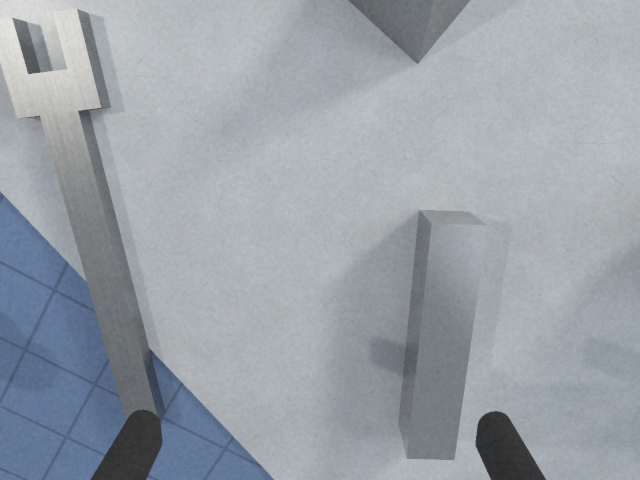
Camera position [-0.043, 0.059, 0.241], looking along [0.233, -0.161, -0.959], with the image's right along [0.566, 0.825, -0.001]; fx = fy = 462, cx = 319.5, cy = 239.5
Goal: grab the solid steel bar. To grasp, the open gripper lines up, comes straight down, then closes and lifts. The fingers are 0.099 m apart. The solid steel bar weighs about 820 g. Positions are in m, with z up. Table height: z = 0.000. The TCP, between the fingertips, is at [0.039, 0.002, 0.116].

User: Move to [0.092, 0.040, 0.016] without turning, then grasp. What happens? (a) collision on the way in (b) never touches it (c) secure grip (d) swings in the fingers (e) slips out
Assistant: c

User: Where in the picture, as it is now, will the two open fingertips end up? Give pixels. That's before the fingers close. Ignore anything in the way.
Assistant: [340, 338] and [523, 339]
